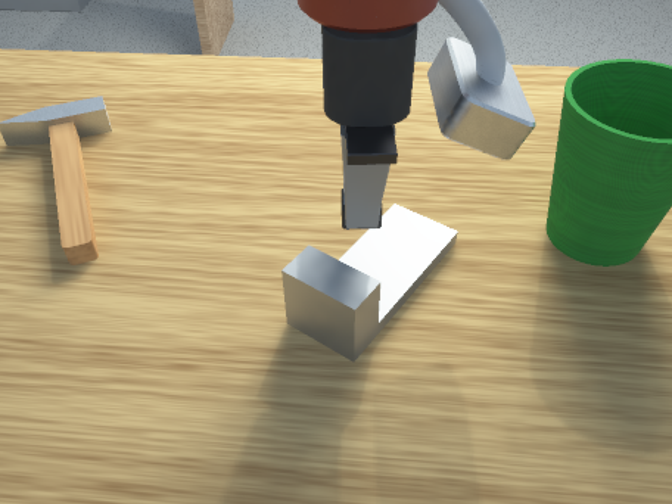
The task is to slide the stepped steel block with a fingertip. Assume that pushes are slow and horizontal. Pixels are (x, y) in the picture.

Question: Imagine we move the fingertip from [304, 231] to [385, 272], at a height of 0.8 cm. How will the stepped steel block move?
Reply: It slides, and turns clockwise by about 40° (seen from above).

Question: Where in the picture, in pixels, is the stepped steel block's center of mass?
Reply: [359, 283]

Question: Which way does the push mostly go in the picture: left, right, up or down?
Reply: right
